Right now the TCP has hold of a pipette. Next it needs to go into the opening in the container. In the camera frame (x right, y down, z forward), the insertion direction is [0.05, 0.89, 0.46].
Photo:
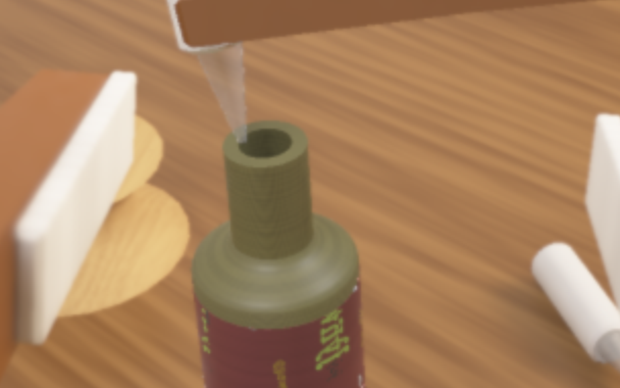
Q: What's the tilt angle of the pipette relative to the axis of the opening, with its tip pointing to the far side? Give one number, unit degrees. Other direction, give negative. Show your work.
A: If it were straight, the pipette would be seen about 57° from end-on
It's seen about 70° from end-on
Its top leans 70 - 57 = 13° to the far side, so its tip points to the near side
Answer: -13
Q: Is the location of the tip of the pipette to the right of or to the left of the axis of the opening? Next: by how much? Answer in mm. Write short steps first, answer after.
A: Tip at (242, 141), opening at (265, 143)
Gap along the axis ≈ 0.4 mm
Pushed straight in, it lands at (242, 142)
Its miss has a component of 22.6 px left
Scale that way ≈ 5.55 px/mm
Offset = 22.6 / 5.55 = 4.1 mm
Answer: 4.1 mm left
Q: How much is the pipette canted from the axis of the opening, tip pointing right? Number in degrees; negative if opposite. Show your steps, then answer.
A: Tip at (242, 141)
10 mm back along its center line: (229, 89)
If it were straight, that would be at (237, 93)
The difference has a component of 8.1 px left
At about 5.63 px/mm, that's 8.1 / 5.63 = 1.4 mm
Its top leans asin(1.4 / 10) = 8° that way, so its tip points right
Answer: 8
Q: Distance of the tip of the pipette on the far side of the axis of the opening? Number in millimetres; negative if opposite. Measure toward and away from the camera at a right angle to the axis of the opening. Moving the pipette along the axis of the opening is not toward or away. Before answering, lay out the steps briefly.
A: Tip at (242, 141), opening at (265, 143)
Gap along the axis ≈ 0.4 mm
Pushed straight in, it lands at (242, 142)
Its miss has a component of 2.5 px to the far side
Scale that way ≈ 3.01 px/mm
Offset = 2.5 / 3.01 = 0.8 mm
Answer: 0.8
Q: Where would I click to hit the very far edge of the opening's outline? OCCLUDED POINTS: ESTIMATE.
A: (263, 128)
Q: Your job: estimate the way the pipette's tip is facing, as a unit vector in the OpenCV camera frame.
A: [0.21, 0.94, 0.27]
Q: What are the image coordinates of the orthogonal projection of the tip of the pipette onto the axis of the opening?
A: (265, 141)
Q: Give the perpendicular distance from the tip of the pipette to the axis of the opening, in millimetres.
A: 4.1
